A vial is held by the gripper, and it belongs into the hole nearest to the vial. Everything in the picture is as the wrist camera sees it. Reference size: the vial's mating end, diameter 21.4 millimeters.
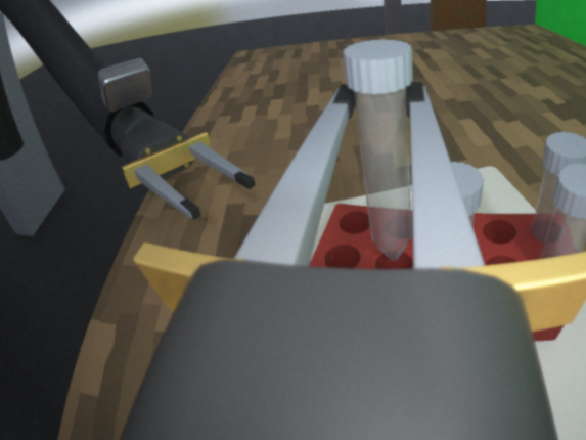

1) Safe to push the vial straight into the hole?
Yes. It's lined up and straight, so push it straight in.

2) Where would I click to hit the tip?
[393, 257]

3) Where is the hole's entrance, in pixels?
[394, 264]

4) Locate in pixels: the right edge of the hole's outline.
[413, 262]

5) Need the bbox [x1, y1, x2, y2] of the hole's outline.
[375, 250, 413, 278]

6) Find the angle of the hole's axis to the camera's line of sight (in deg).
38.2 degrees

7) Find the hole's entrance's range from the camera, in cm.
21.5 cm

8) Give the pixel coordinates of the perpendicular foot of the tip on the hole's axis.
[393, 257]

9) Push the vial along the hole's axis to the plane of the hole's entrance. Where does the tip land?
[394, 264]
